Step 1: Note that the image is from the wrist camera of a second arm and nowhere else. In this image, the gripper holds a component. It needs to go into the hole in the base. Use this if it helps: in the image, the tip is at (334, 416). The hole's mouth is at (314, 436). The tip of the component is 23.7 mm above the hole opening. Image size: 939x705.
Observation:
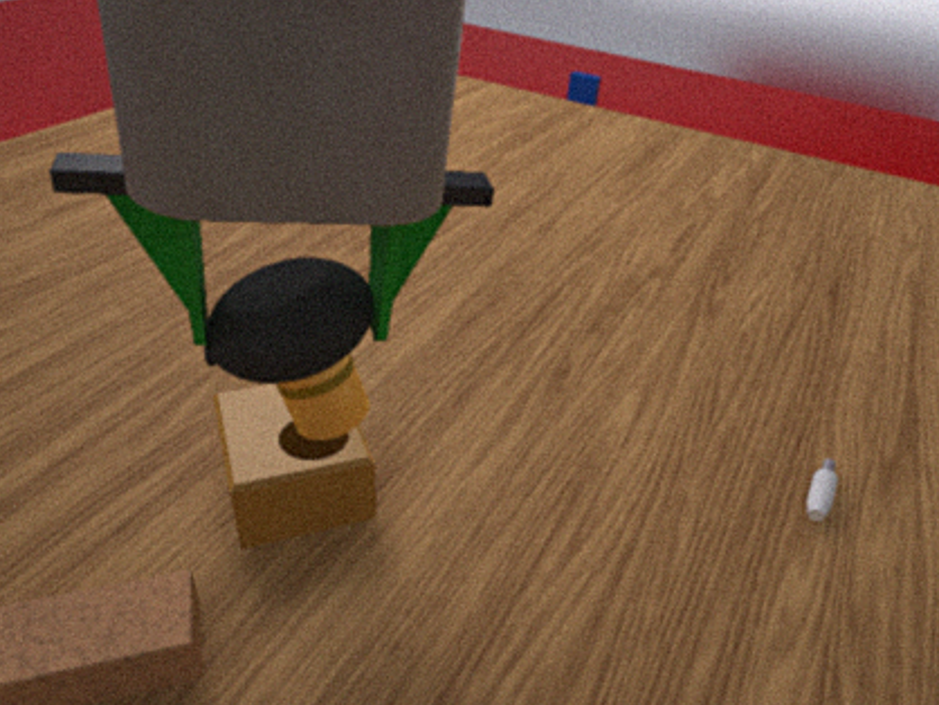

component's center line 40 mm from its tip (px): (288, 311)
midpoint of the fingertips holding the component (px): (292, 335)
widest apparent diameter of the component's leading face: 73 px
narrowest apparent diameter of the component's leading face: 38 px
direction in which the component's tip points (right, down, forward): [0.21, 0.79, 0.57]
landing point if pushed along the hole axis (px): (338, 469)
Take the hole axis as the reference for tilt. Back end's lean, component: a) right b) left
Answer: b
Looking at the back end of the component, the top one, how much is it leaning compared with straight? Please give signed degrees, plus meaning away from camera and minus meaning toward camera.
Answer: +6°
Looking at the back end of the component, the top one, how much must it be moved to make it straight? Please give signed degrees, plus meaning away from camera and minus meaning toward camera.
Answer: -6°
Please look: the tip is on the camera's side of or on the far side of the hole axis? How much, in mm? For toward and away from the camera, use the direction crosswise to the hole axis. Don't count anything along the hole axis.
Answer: camera's side, 18.1 mm
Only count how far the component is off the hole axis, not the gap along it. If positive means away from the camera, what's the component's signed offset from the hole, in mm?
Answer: -18.1 mm
